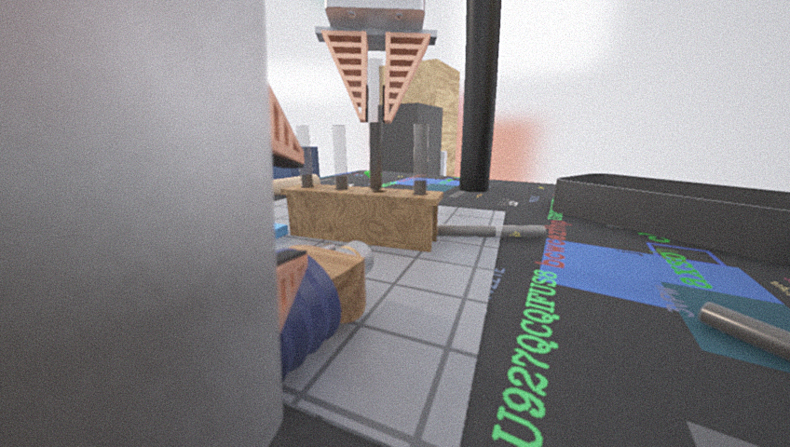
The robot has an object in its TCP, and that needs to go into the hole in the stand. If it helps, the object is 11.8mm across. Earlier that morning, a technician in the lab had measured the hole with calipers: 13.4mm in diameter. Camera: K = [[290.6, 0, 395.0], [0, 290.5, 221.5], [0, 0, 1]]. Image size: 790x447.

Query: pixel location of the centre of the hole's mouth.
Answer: (379, 191)

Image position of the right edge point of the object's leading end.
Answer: (381, 188)

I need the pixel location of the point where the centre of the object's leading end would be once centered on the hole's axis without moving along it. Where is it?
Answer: (379, 189)

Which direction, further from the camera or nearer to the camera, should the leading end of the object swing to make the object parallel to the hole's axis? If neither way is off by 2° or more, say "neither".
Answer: Nearer

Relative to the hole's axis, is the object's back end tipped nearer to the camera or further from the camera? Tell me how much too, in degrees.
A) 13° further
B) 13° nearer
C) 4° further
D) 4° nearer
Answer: B

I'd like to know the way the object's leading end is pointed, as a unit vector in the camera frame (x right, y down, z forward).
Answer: [-0.03, 0.87, 0.50]

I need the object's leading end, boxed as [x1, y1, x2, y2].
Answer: [370, 186, 381, 191]

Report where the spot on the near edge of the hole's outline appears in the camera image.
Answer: (379, 192)

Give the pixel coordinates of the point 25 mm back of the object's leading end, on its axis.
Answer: (375, 162)

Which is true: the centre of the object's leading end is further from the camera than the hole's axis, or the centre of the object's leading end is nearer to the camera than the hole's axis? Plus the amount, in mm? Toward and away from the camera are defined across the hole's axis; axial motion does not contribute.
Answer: Hard to tell from this view: probably between 10.0 mm nearer and 10.0 mm further. A closer look or another angle would help.

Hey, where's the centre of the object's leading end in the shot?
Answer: (375, 188)

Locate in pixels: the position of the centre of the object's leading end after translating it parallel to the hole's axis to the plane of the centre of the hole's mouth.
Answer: (375, 190)

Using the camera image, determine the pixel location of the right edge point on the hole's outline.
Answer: (386, 191)

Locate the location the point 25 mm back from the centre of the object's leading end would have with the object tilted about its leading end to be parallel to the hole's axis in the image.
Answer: (375, 160)
